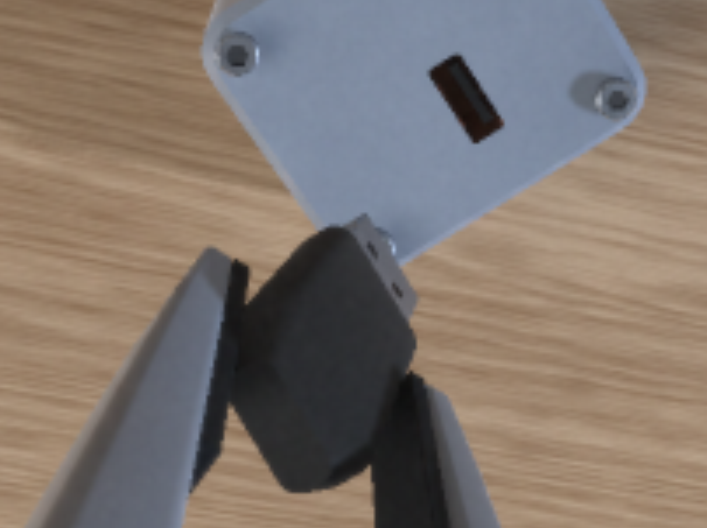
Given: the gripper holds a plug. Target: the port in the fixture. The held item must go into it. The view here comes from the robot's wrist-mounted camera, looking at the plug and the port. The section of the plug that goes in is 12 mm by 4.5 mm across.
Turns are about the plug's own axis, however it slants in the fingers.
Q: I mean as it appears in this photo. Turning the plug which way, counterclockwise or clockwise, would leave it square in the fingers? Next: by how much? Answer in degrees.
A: counterclockwise, 21 deg
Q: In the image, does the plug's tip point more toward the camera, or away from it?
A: away
